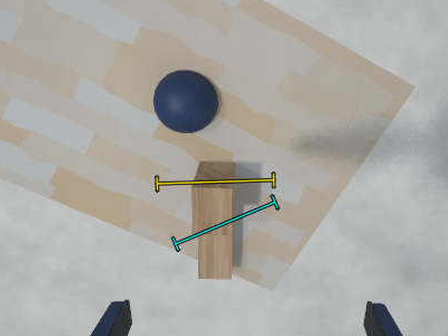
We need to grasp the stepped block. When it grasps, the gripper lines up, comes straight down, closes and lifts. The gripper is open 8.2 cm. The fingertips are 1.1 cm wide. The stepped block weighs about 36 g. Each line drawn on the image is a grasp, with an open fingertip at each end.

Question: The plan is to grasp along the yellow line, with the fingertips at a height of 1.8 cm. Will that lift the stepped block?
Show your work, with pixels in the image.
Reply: Open fingertips: [157, 183] and [273, 180]
Way in: clear.
The fingers overlap it by 2.1 cm from their tips.
Width at the pads: 2.6 cm
Once gripped, the pads press on it head-on.
Weight: about 36 g
Center of mass: [215, 215], 3.0 cm horizontally from the middle of where it's gripped
The pads can hold that.
Answer: Yes.
